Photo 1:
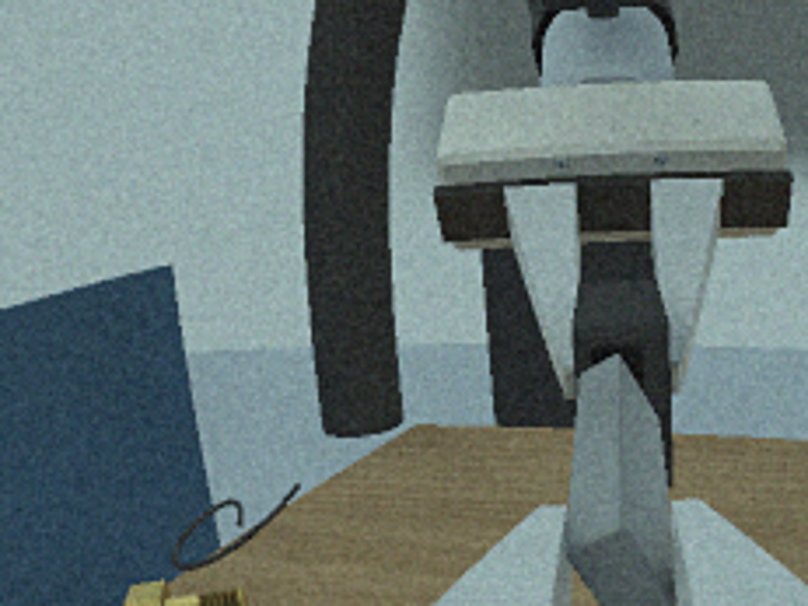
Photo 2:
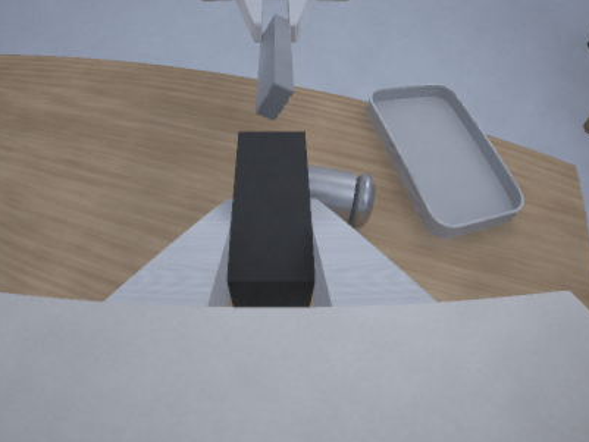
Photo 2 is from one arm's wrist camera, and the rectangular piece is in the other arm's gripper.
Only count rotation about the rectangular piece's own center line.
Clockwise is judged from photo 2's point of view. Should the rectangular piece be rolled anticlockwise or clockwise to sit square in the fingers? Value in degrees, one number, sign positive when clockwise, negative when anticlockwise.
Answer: -28

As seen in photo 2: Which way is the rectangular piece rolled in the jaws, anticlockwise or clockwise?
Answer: clockwise

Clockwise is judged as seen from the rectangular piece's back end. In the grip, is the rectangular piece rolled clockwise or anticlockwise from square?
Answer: anticlockwise

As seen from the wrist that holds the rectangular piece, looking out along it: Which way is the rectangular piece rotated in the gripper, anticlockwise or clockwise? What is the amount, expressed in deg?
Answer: 28 degrees anticlockwise
